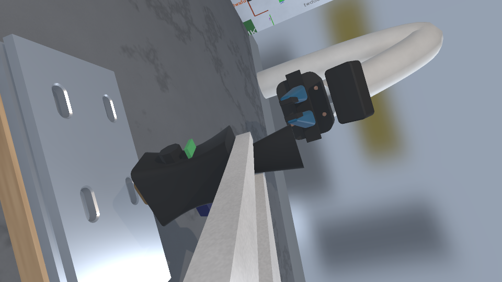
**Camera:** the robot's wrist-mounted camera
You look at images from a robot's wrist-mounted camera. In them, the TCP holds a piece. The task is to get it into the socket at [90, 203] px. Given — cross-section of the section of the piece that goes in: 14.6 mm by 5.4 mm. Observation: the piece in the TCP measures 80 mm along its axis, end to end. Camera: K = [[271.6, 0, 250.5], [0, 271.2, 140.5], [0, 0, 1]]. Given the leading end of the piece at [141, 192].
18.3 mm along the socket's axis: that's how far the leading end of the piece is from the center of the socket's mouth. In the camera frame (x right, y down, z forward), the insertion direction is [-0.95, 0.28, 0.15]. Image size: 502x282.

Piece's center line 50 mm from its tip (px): [235, 165]
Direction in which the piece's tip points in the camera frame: [-0.94, 0.29, 0.16]
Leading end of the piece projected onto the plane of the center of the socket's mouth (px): [109, 201]
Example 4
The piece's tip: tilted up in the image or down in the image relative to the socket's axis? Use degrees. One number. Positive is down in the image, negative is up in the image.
+1
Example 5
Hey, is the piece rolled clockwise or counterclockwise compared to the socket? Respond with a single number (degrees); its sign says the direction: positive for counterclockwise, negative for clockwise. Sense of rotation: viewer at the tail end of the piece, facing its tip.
+27
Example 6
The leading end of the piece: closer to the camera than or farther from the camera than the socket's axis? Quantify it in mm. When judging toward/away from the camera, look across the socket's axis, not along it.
Farther, 12.8 mm
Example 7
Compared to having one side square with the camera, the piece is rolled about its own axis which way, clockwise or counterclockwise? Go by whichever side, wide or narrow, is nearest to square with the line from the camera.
Counterclockwise
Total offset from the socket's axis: 12.9 mm
